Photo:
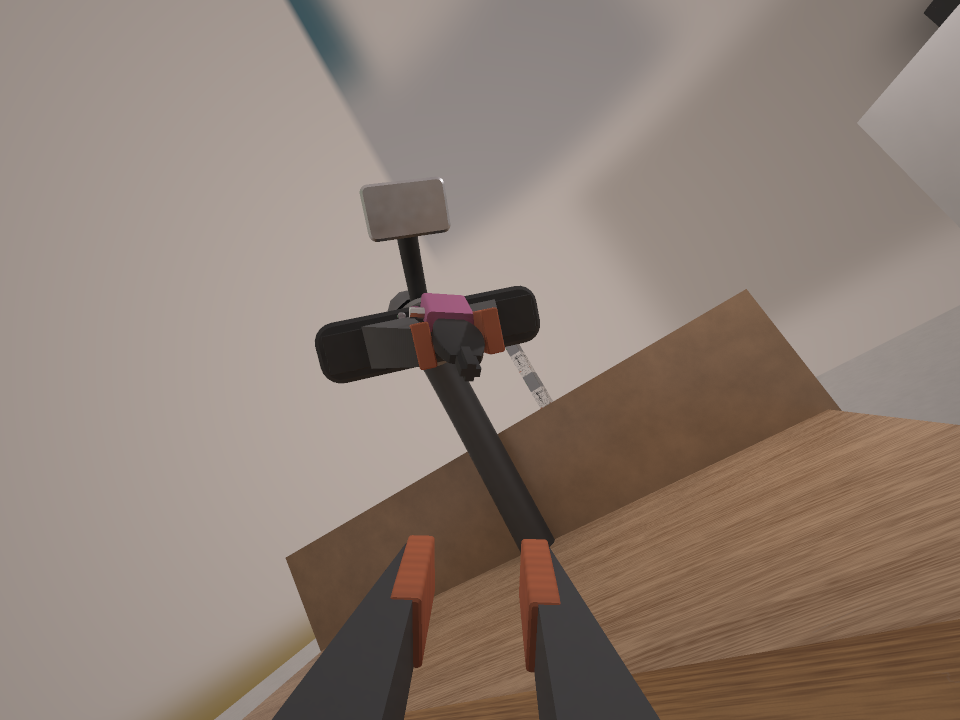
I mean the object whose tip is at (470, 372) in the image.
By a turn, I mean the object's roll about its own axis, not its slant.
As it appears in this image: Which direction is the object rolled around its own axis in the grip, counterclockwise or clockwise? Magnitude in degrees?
Clockwise, 15°
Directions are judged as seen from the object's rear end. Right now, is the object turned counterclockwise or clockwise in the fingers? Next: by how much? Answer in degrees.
Counterclockwise, 15°
